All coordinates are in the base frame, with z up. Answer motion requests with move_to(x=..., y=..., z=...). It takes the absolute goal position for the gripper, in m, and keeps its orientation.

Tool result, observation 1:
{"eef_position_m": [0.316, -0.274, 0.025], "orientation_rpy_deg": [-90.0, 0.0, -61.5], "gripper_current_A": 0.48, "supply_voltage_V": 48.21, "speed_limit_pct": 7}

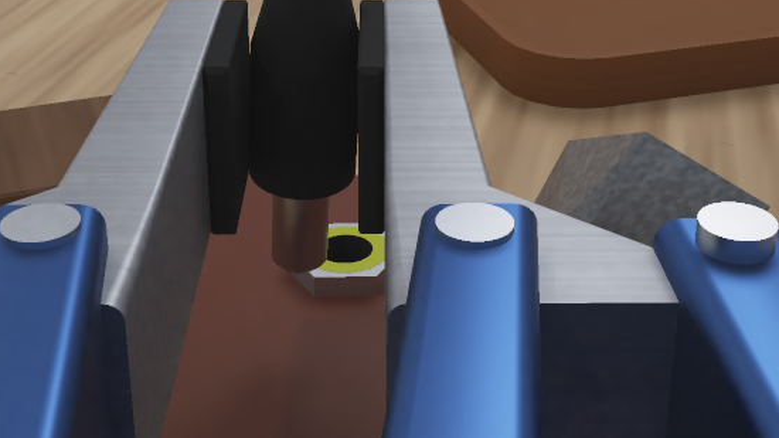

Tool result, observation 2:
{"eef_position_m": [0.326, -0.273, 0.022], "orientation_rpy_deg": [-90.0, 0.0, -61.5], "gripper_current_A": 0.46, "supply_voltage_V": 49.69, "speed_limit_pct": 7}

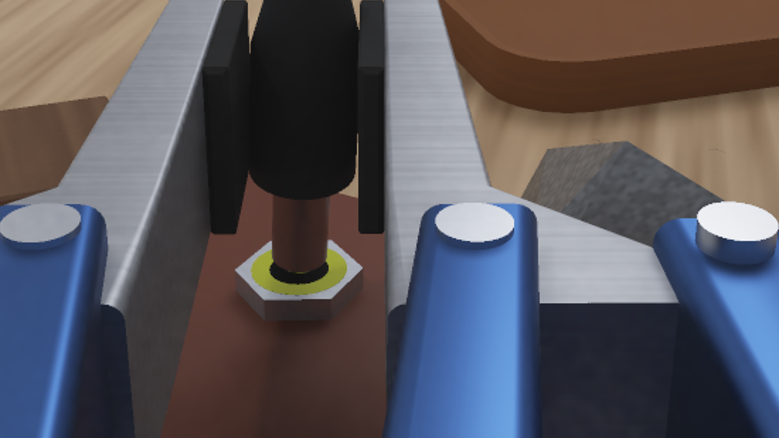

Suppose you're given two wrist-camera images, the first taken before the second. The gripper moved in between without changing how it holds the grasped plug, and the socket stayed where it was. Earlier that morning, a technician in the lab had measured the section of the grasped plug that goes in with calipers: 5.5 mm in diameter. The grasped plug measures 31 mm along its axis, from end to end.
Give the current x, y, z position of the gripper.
[0.326, -0.273, 0.022]
